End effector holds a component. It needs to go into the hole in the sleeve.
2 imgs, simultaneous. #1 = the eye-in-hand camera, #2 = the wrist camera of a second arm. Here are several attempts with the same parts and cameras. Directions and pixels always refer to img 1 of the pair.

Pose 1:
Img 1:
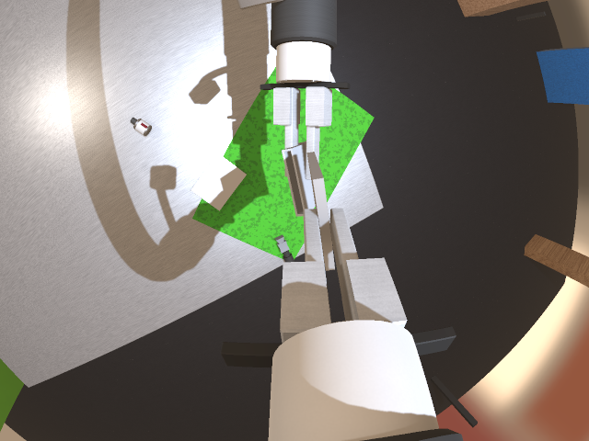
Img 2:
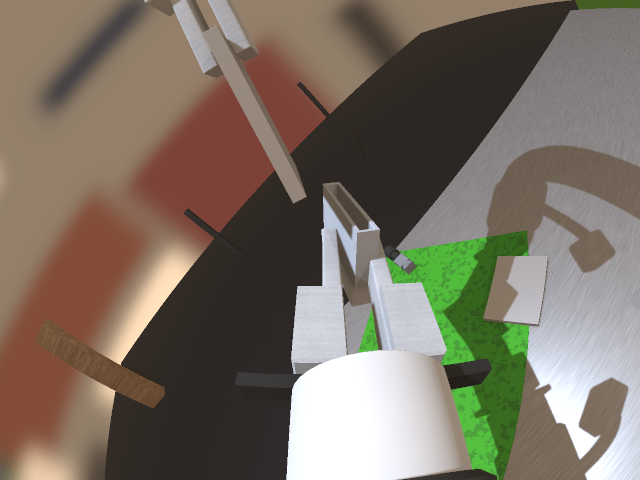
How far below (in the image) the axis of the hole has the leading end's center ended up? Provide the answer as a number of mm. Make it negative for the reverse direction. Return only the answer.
-4
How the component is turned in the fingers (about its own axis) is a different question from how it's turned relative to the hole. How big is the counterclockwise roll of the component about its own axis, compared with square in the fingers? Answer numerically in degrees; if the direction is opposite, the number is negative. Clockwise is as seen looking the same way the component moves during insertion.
7
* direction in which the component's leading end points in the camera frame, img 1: [0.01, -0.43, 0.90]

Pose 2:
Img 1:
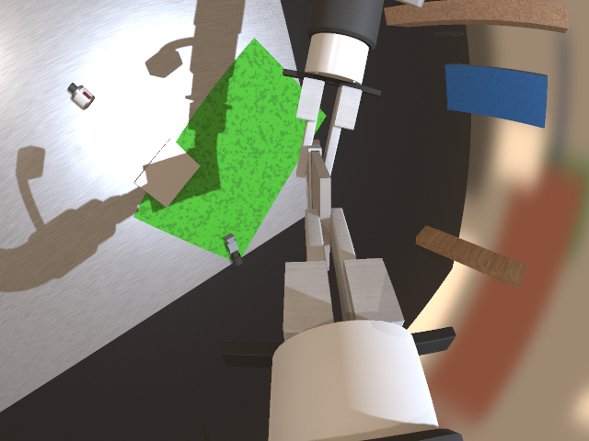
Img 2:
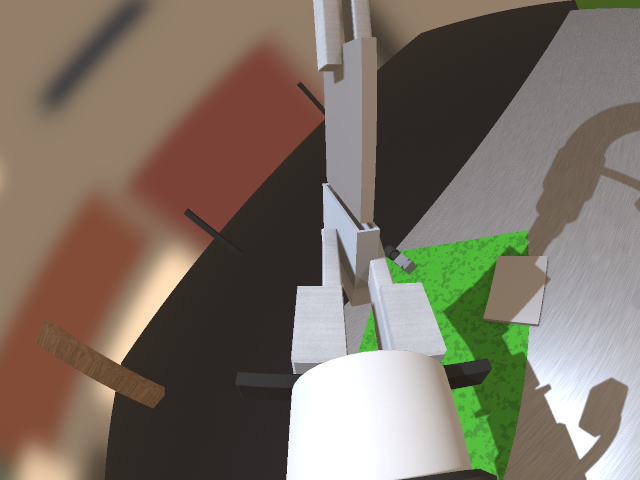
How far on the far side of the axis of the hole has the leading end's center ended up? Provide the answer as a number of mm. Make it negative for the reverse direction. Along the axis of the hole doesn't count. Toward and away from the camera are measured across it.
0
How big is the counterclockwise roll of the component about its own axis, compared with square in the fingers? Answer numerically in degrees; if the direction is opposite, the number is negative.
0
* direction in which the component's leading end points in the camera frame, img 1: [0.01, -0.43, 0.90]

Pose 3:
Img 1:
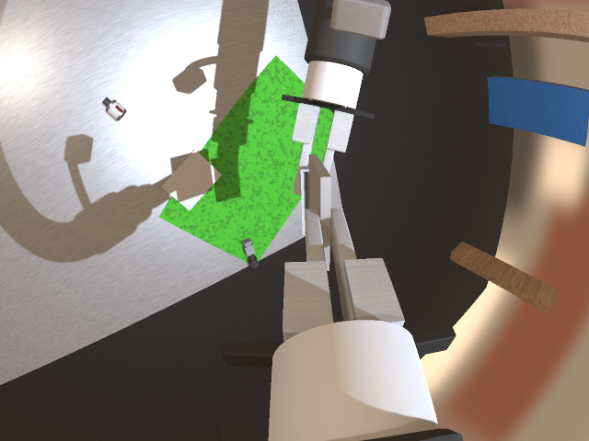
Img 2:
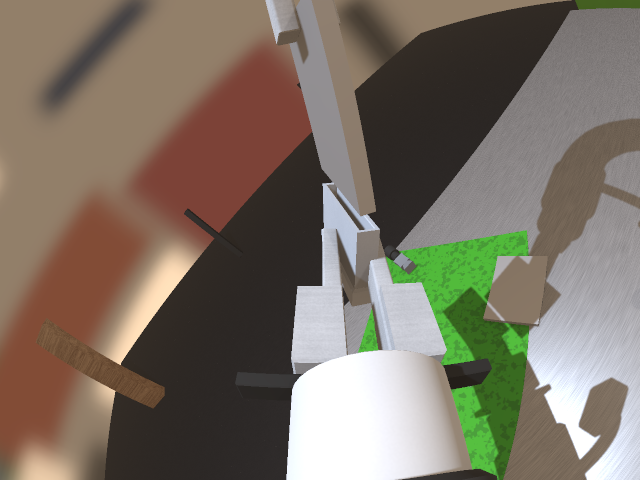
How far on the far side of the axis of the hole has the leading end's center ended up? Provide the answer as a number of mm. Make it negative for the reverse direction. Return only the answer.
-23
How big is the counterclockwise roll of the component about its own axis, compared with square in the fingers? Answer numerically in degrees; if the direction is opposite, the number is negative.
0
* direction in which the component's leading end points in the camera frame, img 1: [-0.03, -0.40, 0.92]

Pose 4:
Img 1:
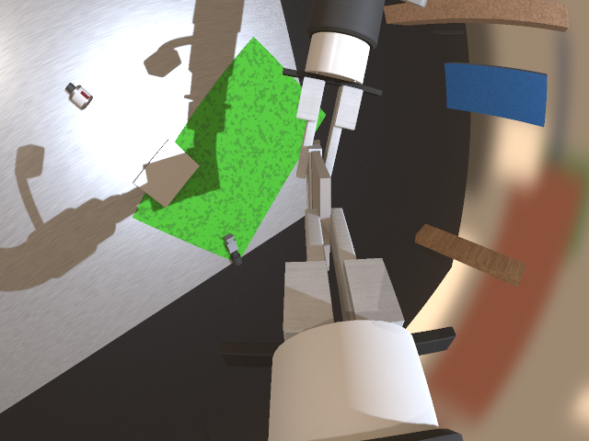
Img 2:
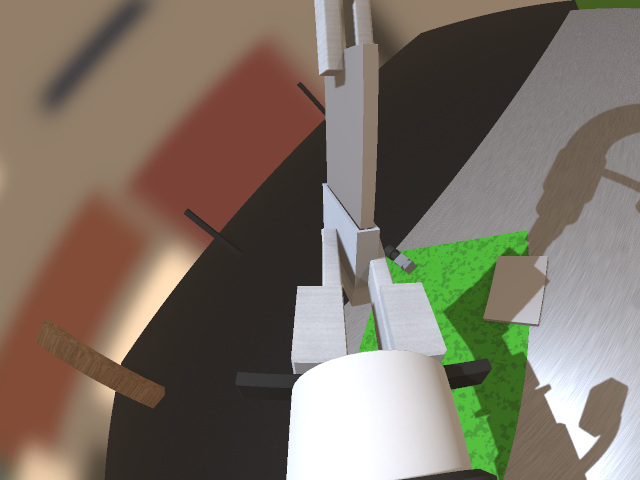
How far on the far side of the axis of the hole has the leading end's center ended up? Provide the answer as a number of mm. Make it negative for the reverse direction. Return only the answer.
0
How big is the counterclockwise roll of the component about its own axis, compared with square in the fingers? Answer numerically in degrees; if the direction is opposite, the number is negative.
0
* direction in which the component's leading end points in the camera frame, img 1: [0.01, -0.43, 0.90]

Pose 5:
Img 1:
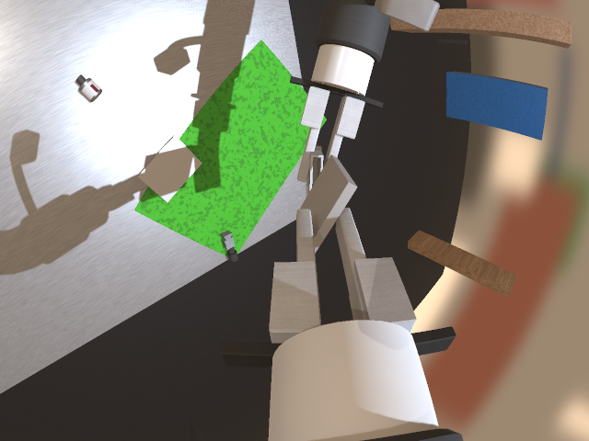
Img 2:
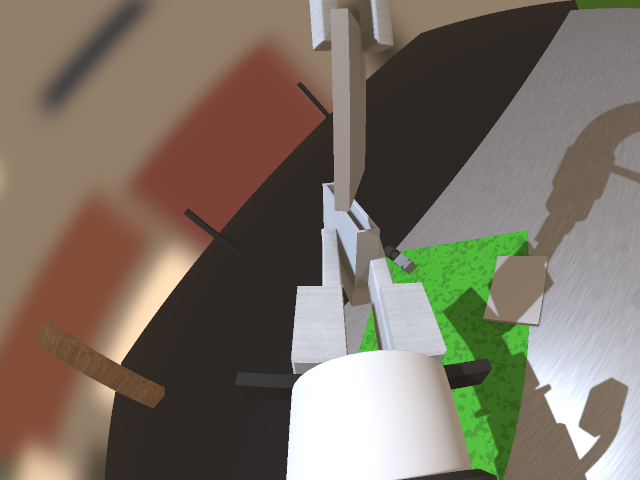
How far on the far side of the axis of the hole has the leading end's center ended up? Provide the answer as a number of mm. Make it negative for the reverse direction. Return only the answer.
-8
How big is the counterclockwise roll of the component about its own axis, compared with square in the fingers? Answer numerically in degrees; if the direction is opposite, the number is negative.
-30
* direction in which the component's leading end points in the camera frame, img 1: [0.01, -0.43, 0.90]
